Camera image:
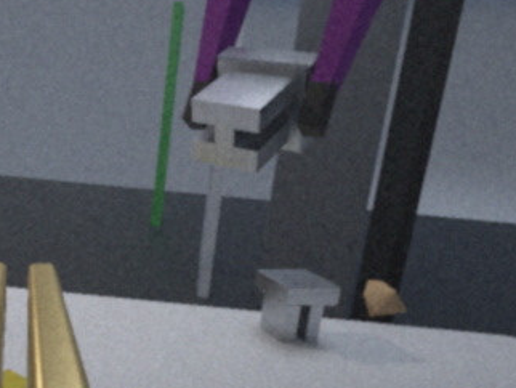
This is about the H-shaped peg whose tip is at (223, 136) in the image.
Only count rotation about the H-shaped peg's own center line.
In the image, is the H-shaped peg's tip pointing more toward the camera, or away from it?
Toward
